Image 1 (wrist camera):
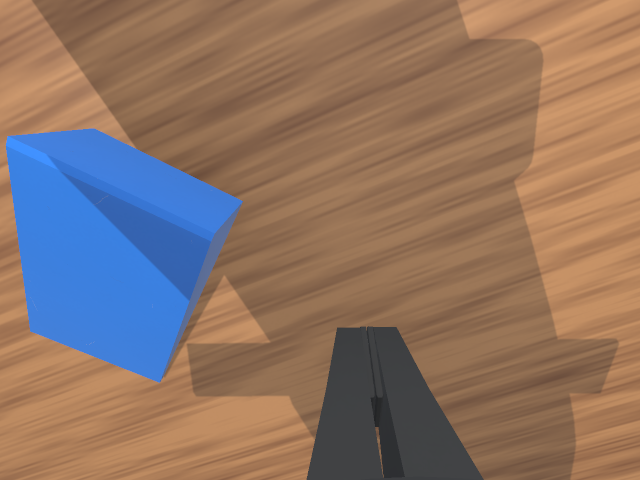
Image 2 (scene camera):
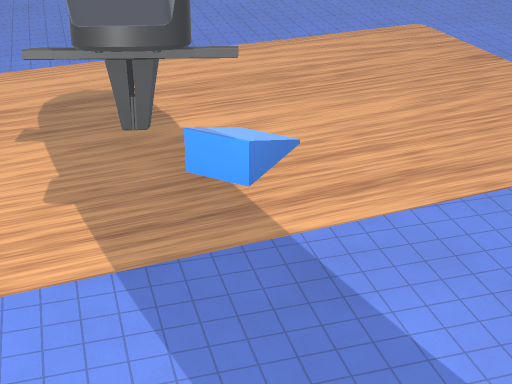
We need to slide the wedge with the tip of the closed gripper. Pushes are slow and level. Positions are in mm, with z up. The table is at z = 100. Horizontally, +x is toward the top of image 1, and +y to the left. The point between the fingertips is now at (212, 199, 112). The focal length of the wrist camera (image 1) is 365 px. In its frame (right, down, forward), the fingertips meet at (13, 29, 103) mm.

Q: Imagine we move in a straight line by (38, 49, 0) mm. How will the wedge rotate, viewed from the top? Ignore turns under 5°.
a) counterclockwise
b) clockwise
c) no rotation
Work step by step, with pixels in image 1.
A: The push goes from (365, 341) to (174, 208).
In image 1, it goes mostly left.
The center of mass is at (125, 254). Projected to the push's height, it's at (121, 258).
The push's line passes above the center of mass.
Pushing left, above the center of mass, turns it counterclockwise.
Answer: a
